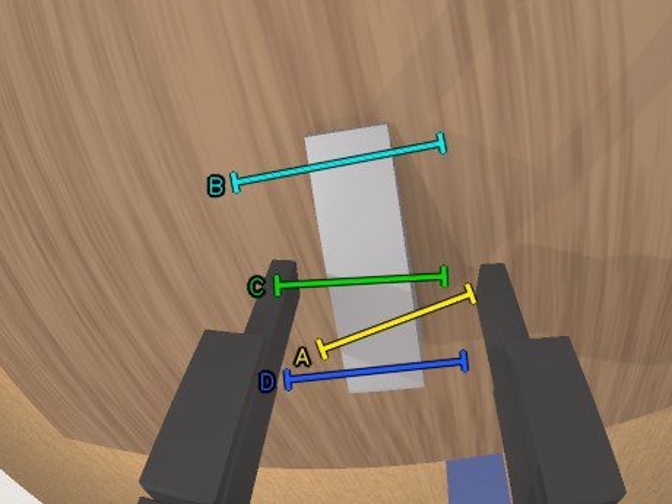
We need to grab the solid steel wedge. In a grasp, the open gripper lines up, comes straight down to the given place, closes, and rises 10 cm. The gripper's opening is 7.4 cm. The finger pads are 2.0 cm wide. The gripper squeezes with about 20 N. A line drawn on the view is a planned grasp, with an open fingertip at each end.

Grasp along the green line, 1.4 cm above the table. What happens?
It's held firmly, and lifts cleanly.
